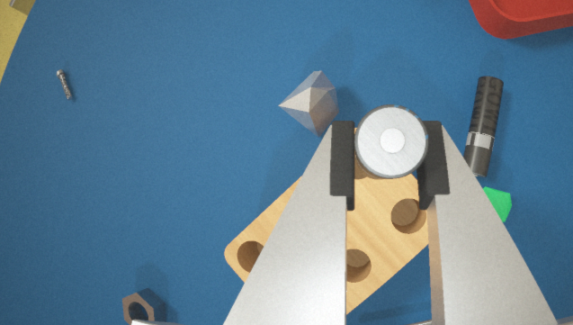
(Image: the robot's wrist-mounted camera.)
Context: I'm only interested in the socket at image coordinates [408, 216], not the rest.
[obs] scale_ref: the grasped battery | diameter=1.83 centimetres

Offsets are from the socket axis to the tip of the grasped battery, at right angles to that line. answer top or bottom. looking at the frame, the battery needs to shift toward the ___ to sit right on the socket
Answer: bottom
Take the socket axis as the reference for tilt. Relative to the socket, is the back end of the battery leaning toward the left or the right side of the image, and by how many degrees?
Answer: Toward the right side, 2 degrees
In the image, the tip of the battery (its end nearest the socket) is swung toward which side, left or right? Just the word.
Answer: left
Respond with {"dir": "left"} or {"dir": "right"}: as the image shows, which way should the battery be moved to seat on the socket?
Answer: {"dir": "right"}
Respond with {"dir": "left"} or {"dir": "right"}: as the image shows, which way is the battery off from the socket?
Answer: {"dir": "left"}
